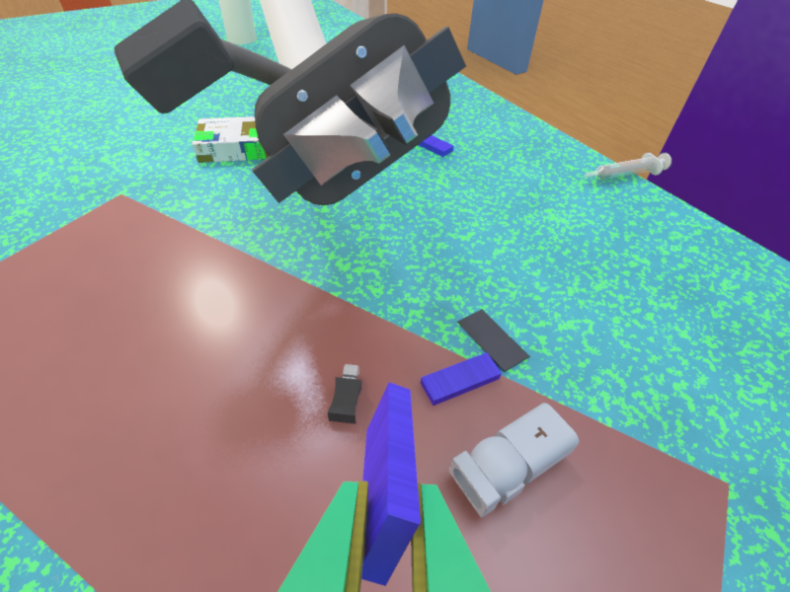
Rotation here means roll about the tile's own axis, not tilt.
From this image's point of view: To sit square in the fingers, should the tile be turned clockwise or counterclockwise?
counterclockwise

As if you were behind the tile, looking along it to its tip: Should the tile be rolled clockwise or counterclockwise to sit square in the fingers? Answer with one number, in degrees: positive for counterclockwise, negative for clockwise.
20
